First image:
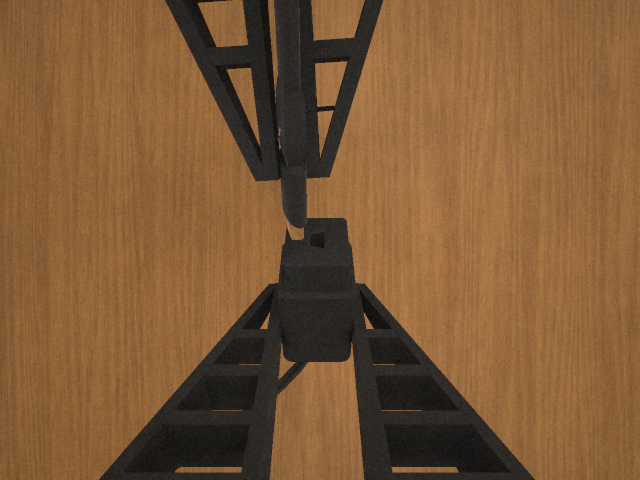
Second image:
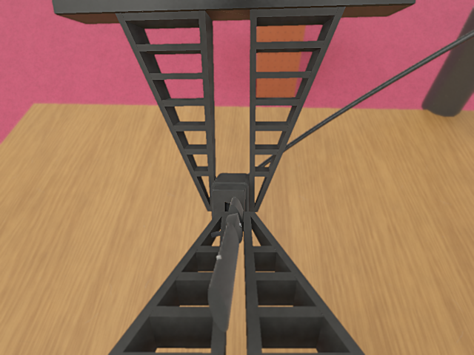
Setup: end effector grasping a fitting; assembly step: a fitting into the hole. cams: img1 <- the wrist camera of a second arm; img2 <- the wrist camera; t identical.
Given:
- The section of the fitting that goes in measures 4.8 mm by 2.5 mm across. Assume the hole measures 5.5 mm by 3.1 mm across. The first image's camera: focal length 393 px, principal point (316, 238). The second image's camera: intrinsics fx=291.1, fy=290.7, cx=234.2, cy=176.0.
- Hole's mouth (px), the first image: (316, 239)
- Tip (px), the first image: (295, 235)
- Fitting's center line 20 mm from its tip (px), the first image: (291, 141)
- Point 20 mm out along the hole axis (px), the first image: (316, 149)
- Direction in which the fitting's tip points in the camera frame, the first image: [0.00, 0.78, 0.62]
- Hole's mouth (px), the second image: (228, 208)
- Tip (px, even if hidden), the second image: (238, 206)
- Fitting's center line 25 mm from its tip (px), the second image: (234, 230)
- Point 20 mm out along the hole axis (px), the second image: (223, 226)
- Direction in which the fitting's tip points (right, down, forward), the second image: [0.07, -0.19, 0.98]
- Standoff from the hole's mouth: 2 mm
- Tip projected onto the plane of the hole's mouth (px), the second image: (239, 204)
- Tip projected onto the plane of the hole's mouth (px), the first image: (295, 244)
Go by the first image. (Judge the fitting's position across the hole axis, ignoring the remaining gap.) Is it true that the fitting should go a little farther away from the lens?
Yes
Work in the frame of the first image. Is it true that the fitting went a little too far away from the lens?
No
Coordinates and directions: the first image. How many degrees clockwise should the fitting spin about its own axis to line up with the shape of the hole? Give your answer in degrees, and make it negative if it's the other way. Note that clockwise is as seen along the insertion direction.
15
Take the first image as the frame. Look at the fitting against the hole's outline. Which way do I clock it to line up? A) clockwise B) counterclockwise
A
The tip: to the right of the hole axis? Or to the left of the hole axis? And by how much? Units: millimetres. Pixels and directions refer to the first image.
4 mm left
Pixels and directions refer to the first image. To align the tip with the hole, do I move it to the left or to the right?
Right
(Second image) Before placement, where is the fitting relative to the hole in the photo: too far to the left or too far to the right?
It's too far to the right.
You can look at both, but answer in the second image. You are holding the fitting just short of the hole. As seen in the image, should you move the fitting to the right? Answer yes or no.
No
